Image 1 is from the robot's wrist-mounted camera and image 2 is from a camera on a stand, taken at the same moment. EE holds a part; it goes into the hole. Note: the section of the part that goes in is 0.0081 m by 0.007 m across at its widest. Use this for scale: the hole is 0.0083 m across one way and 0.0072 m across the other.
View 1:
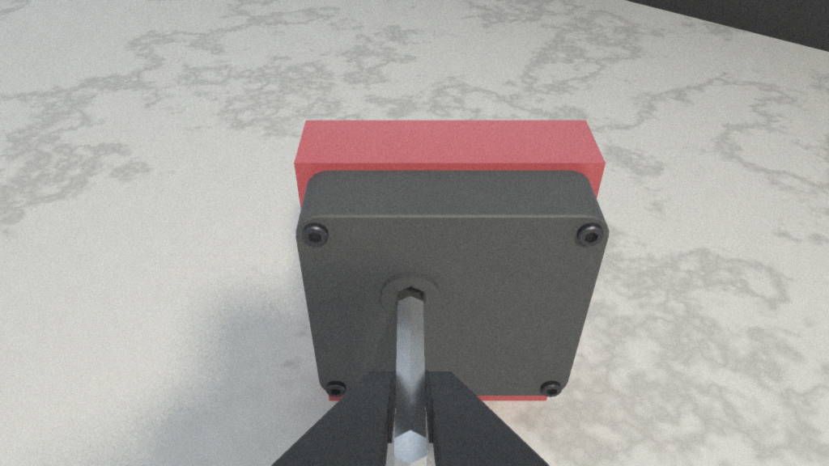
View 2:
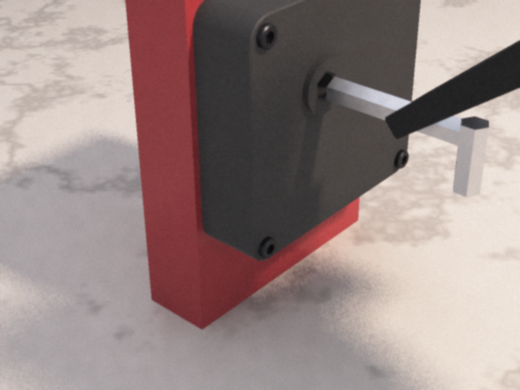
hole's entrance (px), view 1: [410, 298]
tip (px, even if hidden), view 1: [410, 304]
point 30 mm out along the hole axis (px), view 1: [410, 388]
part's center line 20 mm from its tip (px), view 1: [410, 362]
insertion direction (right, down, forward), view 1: [0.00, -0.64, 0.77]
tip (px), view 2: [332, 88]
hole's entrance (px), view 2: [326, 86]
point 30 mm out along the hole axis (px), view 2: [414, 116]
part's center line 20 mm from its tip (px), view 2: [390, 108]
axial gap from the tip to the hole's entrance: 2 mm
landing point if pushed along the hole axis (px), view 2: [326, 86]
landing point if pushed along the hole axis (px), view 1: [410, 298]

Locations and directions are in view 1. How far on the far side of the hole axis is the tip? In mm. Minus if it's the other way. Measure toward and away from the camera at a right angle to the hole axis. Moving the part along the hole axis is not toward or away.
0

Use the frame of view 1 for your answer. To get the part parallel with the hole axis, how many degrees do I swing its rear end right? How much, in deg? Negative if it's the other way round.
0

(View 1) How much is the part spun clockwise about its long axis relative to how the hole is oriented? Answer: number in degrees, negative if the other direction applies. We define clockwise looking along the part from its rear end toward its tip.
0

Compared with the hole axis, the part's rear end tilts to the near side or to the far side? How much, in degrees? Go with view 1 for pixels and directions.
0 degrees

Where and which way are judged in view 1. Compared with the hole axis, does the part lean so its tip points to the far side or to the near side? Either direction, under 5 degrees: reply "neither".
neither
